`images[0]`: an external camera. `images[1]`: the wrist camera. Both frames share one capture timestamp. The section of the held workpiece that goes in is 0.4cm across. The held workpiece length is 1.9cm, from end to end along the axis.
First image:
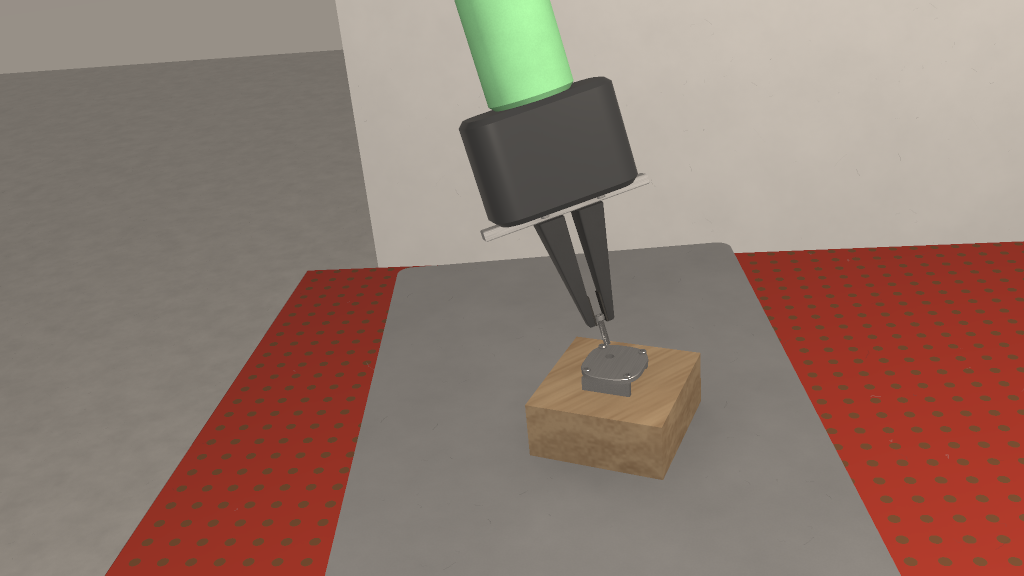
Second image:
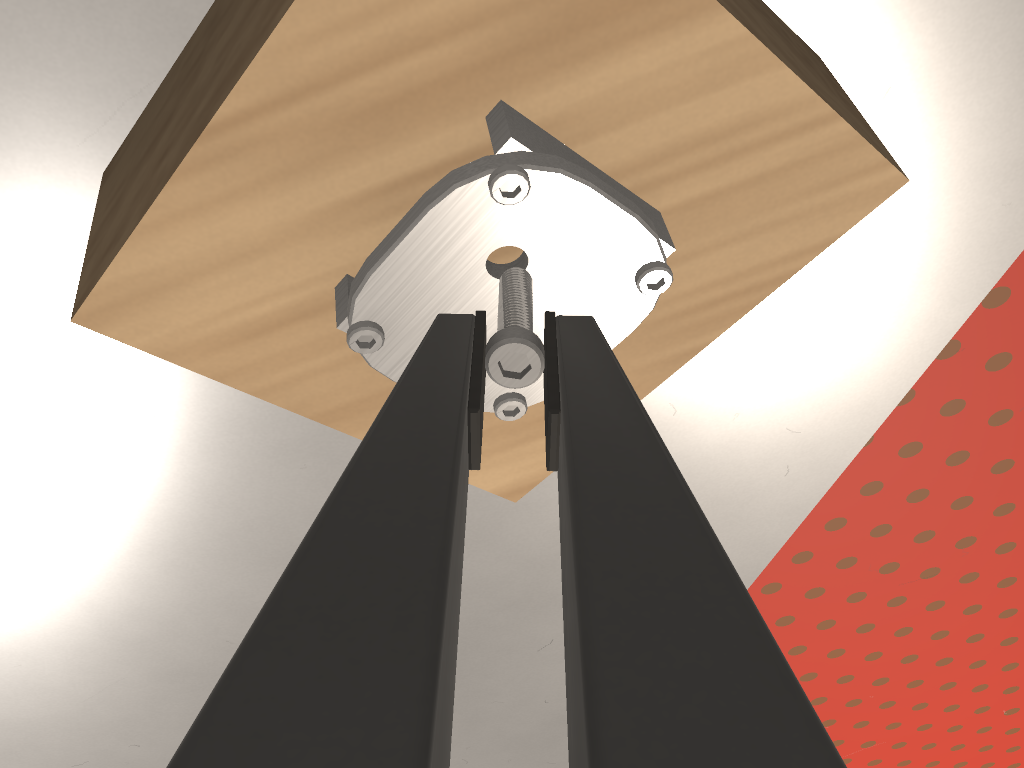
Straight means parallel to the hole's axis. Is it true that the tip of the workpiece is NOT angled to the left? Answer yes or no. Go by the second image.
yes

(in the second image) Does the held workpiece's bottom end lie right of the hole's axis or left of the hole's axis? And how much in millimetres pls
right, 0.5 mm

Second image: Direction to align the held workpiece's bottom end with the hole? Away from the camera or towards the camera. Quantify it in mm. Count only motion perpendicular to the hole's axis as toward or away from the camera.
away, 2.8 mm

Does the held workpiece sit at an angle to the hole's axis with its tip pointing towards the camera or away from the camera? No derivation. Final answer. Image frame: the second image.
away
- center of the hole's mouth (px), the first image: x=609, y=356
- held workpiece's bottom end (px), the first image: x=607, y=344
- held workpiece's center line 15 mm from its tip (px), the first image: x=600, y=321
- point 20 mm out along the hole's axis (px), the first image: x=608, y=327
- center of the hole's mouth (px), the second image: x=507, y=263
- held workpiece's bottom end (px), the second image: x=515, y=281
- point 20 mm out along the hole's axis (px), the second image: x=533, y=376
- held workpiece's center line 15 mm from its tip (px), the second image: x=515, y=345
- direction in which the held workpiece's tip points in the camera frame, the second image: [0.01, -0.55, 0.83]
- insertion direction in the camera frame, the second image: [-0.15, -0.72, 0.67]
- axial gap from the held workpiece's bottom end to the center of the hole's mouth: 6.9 mm
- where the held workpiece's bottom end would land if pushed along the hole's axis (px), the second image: x=507, y=245
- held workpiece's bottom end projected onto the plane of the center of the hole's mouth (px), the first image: x=608, y=354

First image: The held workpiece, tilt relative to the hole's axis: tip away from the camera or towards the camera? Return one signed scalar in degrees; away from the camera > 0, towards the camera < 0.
-10

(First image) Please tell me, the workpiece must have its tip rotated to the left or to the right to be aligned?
To the left.

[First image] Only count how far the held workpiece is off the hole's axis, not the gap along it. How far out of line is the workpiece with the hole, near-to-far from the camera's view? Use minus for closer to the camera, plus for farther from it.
+2.7 mm

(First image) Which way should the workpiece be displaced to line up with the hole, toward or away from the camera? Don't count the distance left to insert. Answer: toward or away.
toward
